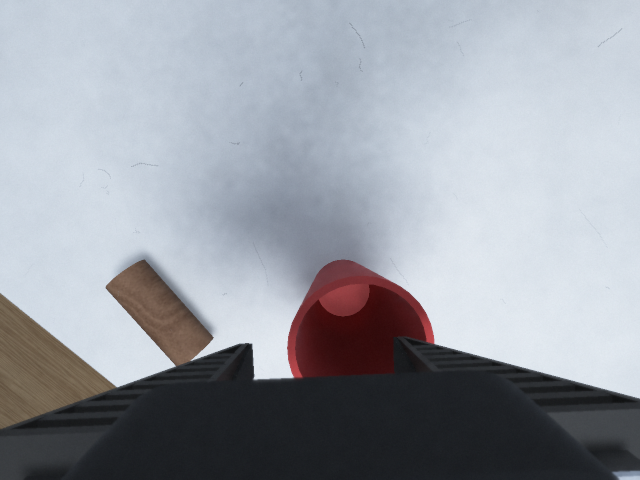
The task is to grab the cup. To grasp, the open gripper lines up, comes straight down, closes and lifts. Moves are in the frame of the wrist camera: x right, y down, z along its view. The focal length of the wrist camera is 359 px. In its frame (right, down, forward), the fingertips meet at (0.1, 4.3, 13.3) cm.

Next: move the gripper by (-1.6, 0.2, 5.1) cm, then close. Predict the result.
It's held firmly, and lifts cleanly.
